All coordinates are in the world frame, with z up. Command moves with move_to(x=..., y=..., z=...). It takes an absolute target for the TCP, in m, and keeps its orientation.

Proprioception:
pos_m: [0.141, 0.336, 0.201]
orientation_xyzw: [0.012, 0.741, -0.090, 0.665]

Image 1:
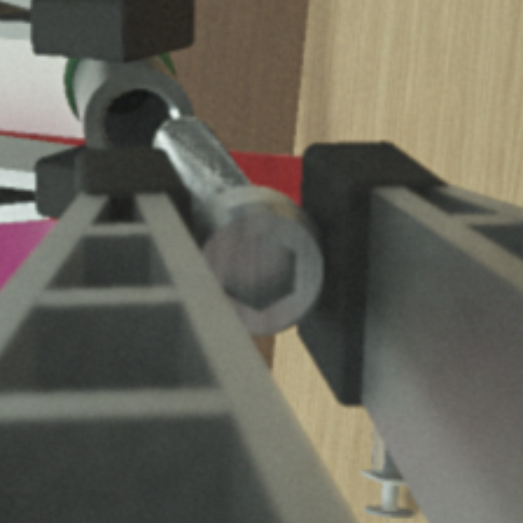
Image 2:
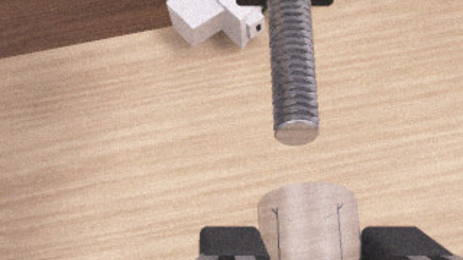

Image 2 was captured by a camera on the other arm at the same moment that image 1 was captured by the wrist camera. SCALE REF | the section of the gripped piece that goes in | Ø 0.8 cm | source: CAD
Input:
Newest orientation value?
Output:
[0.012, 0.741, -0.090, 0.665]
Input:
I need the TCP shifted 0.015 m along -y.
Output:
move_to(x=0.141, y=0.321, z=0.201)
